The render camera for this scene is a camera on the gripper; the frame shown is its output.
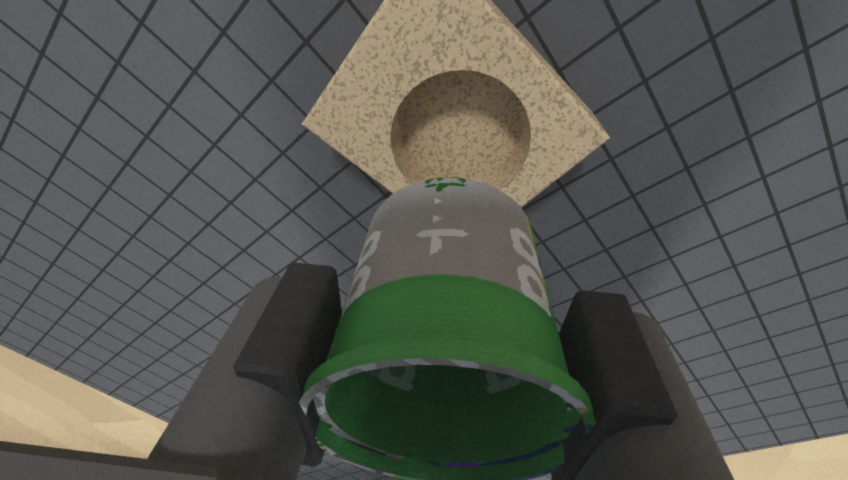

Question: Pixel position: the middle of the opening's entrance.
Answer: (459, 143)
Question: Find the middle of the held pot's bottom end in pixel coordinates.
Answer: (449, 246)
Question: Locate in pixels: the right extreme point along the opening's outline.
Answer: (529, 146)
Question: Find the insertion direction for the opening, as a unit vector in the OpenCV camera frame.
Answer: [0.09, -0.62, 0.78]
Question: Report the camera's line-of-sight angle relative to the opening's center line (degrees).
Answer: 24.0°
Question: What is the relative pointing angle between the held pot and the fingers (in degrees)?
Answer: 3.7°
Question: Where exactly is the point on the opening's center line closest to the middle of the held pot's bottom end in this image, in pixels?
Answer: (455, 215)
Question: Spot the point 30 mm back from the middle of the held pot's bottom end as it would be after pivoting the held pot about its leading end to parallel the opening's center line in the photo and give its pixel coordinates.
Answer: (438, 413)
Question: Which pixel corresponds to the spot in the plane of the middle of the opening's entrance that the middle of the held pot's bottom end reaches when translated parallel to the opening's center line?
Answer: (454, 170)
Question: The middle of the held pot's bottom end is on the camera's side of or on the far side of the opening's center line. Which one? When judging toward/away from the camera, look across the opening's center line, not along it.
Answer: far side
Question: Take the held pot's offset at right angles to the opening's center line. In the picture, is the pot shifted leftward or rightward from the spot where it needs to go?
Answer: It's shifted leftward.
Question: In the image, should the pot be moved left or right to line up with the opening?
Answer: Right
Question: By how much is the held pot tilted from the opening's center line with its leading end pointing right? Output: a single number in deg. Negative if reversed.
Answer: -1.2
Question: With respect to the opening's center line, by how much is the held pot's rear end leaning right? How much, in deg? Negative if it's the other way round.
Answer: +1.2
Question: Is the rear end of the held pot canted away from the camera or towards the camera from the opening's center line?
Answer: away
